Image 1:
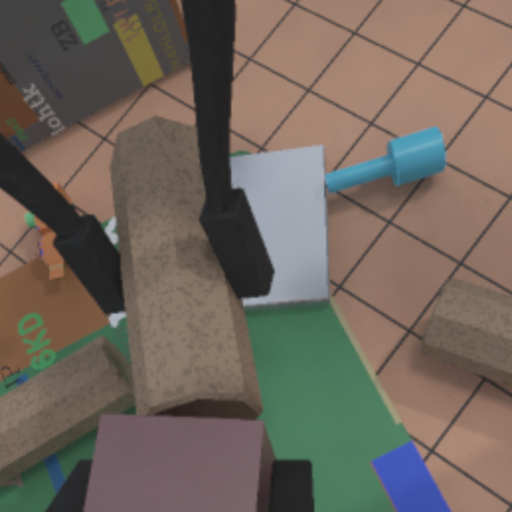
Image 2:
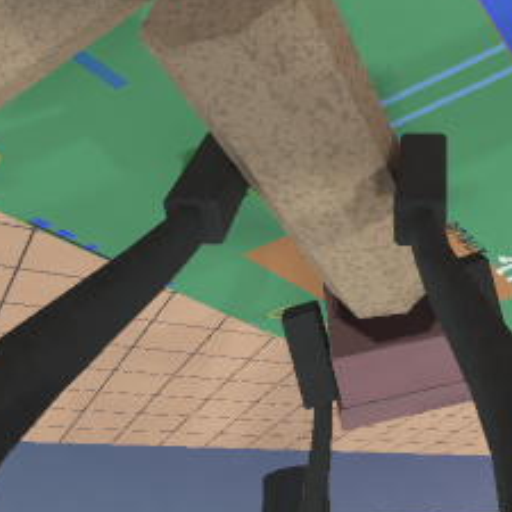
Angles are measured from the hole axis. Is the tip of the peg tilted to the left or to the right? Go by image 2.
The tip is tilted to the right.

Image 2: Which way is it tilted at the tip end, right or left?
right

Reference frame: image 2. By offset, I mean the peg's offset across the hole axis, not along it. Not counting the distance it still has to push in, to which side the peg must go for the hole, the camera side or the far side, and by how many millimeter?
To the camera side, 1.9 mm.

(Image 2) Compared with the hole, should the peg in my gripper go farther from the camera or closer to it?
It should go closer to the camera.
